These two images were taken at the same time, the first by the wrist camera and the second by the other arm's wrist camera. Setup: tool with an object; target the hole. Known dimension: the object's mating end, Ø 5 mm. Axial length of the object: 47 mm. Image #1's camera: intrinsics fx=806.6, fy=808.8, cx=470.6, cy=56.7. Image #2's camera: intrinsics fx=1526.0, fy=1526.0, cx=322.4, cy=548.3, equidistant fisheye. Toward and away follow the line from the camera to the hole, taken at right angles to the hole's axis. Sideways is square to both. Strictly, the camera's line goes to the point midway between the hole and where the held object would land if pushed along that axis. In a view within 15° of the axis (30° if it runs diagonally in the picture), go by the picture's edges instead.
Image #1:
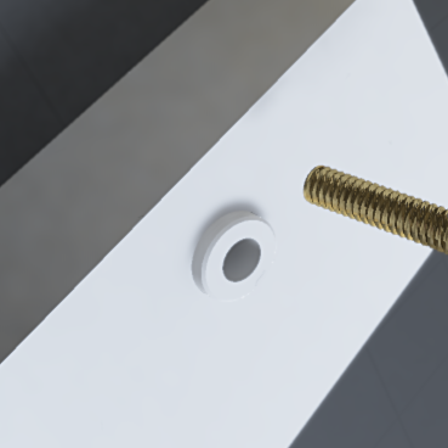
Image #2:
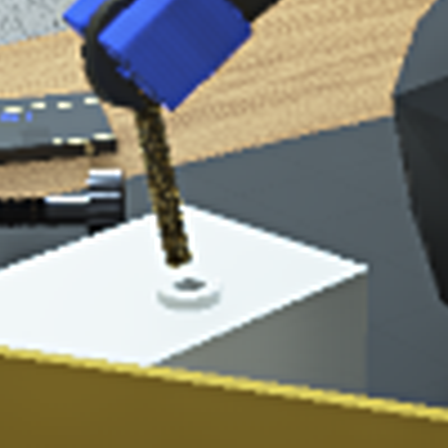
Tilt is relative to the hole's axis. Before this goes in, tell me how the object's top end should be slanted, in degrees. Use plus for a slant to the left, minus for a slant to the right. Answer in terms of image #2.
-10°
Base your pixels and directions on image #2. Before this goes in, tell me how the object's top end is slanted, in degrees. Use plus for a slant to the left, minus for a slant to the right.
+10°
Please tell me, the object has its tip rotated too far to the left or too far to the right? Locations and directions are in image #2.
Too far to the right.
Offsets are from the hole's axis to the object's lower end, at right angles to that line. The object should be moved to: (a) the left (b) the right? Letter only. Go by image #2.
b
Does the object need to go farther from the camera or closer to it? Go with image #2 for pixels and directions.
Farther from the camera, by 13.2 mm.
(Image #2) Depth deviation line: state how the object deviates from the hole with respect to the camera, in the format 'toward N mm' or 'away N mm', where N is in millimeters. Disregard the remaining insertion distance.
toward 13.2 mm
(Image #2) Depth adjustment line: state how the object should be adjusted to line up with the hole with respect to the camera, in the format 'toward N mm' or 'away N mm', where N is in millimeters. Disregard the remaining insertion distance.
away 13.2 mm
